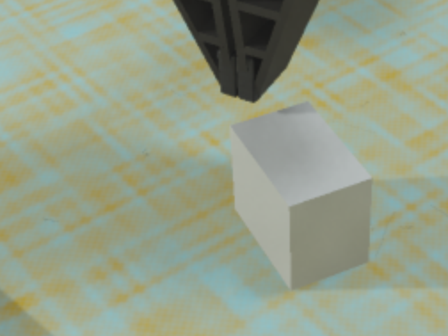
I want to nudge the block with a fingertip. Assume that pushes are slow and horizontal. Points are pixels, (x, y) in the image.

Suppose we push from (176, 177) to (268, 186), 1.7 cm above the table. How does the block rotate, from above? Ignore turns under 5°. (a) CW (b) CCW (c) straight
a
